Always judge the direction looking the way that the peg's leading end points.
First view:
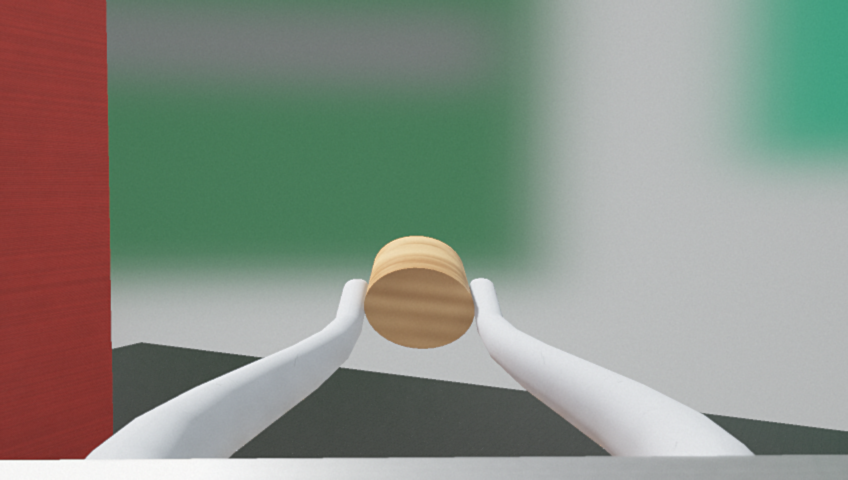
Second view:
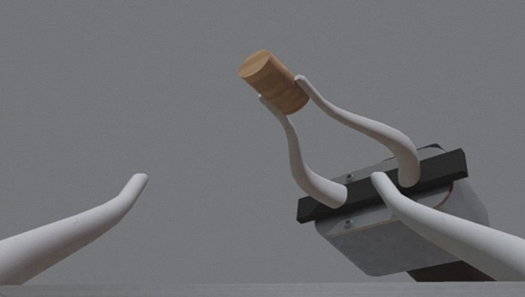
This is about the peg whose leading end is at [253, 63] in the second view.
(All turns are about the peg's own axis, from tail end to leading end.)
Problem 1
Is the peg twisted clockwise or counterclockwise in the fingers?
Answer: clockwise
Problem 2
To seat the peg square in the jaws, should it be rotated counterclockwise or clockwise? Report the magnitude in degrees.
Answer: counterclockwise, 7°
